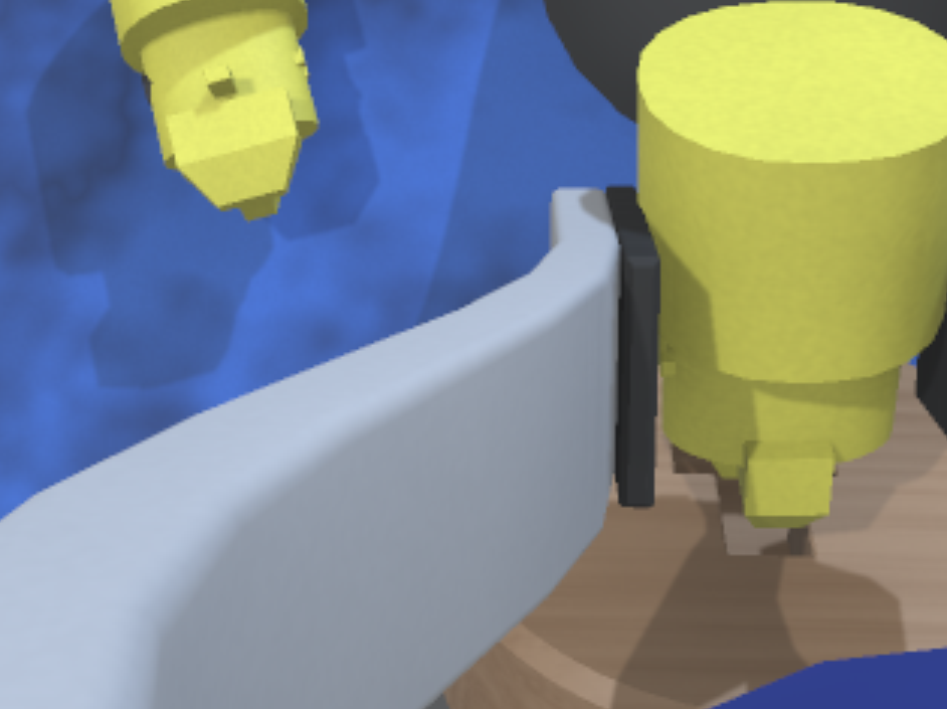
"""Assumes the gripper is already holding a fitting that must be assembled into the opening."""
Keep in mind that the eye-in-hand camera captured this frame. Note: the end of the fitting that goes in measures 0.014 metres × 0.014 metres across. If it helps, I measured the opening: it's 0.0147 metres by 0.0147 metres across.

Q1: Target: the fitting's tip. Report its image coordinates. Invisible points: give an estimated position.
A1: [771, 493]
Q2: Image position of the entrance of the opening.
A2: [759, 495]
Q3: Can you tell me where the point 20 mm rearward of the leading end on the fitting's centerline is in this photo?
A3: [784, 311]
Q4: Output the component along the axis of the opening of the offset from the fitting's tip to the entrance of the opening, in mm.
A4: 5.2
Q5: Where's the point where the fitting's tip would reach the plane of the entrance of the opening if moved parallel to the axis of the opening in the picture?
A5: [765, 538]
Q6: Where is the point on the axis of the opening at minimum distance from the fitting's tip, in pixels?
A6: [764, 450]
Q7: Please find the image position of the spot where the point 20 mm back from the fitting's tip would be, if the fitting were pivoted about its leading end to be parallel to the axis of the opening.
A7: [794, 300]
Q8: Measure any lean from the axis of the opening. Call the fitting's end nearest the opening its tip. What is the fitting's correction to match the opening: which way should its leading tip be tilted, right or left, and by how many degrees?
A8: Left, 2 degrees
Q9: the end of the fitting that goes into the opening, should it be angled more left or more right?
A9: left
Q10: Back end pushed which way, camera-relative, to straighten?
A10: Away from the camera.
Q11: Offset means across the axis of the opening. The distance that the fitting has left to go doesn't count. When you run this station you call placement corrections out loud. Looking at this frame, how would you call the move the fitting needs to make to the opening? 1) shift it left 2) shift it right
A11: 1
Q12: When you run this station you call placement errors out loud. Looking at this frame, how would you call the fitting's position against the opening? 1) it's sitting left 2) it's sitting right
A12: 2
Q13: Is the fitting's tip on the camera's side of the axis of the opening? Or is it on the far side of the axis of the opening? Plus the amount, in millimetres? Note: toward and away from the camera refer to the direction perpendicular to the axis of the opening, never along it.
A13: 5.5 mm to the camera's side
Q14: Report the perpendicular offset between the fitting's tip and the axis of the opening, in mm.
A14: 5.6
